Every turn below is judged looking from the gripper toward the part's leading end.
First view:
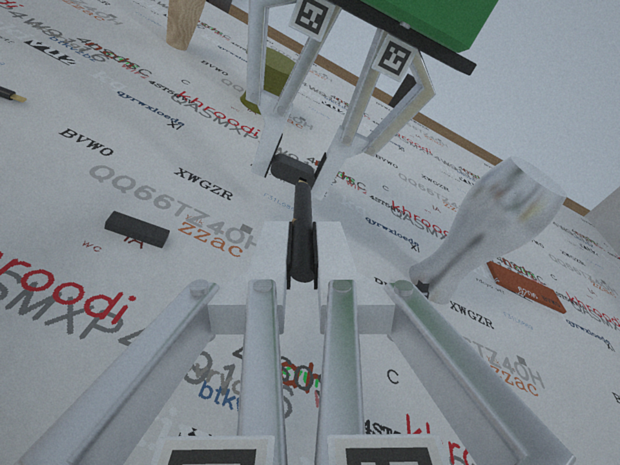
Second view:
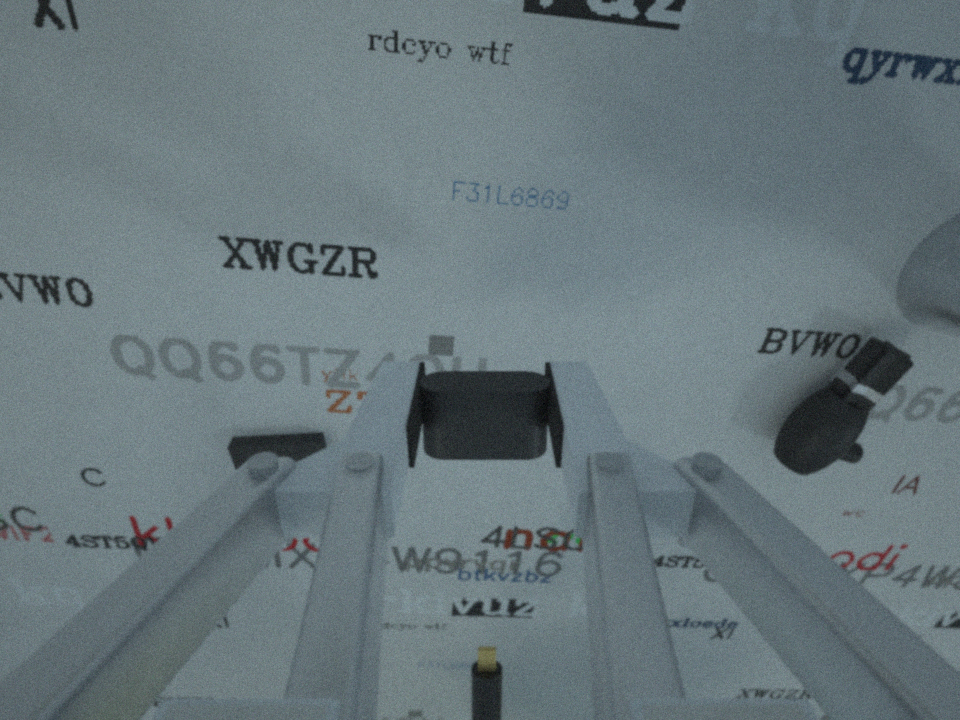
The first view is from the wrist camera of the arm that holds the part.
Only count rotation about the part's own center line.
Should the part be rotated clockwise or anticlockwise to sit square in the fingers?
Anticlockwise
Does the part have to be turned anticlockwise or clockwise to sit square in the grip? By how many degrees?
23 degrees anticlockwise
